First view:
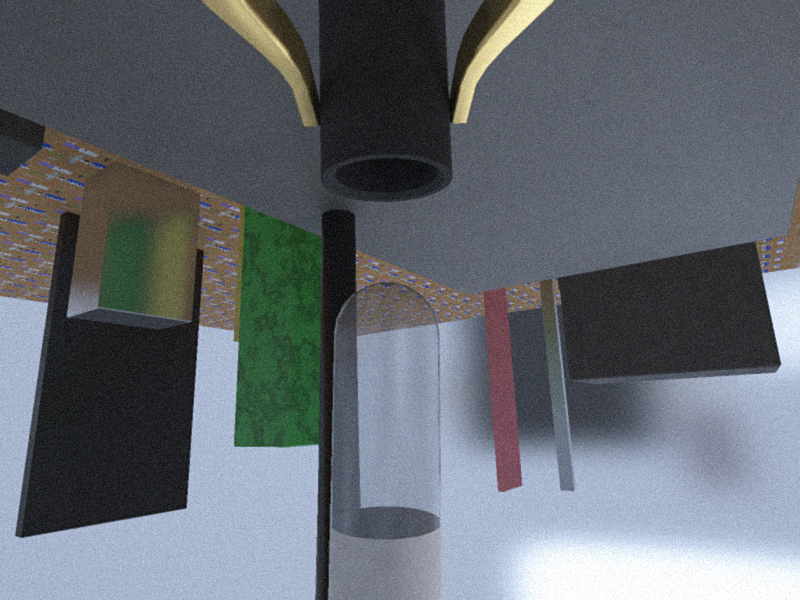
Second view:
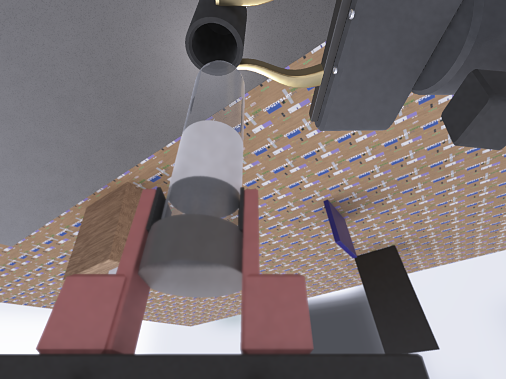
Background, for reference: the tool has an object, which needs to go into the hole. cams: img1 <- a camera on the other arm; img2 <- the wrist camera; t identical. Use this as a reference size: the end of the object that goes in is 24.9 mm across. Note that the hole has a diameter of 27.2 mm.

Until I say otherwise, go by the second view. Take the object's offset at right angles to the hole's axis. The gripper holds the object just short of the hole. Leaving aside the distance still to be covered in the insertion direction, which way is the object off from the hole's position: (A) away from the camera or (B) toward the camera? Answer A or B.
B
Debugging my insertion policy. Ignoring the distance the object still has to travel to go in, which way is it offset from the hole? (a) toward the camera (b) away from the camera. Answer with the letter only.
a
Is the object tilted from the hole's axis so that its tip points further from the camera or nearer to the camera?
further
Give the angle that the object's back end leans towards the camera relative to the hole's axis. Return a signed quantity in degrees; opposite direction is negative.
2
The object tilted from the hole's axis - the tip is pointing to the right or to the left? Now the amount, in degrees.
left, 1 degree
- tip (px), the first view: (387, 283)
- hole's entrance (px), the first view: (386, 181)
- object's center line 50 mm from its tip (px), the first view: (386, 500)
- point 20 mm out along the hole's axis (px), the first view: (389, 255)
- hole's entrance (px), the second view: (214, 48)
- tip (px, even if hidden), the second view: (221, 75)
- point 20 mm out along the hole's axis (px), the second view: (210, 67)
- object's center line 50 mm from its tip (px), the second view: (213, 138)
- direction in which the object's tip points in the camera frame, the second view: [0.00, -0.79, 0.62]
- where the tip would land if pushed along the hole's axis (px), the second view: (226, 48)
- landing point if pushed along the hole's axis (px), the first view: (384, 170)
